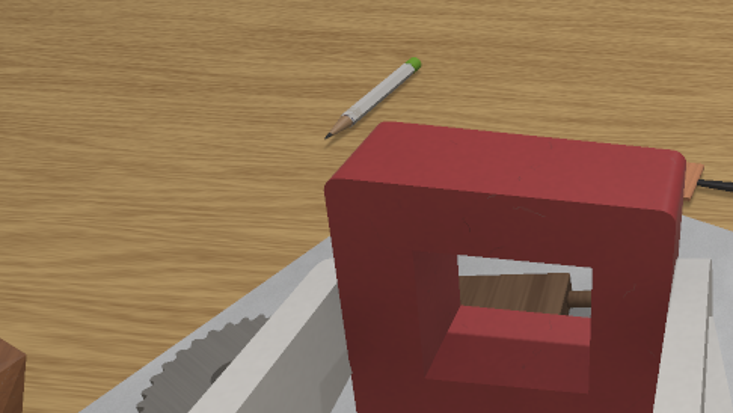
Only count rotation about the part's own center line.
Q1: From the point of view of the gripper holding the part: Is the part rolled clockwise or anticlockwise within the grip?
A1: Clockwise
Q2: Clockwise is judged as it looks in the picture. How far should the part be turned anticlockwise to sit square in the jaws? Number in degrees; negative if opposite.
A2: 6
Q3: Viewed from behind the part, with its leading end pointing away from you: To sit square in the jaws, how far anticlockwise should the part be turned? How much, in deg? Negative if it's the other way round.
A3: 6
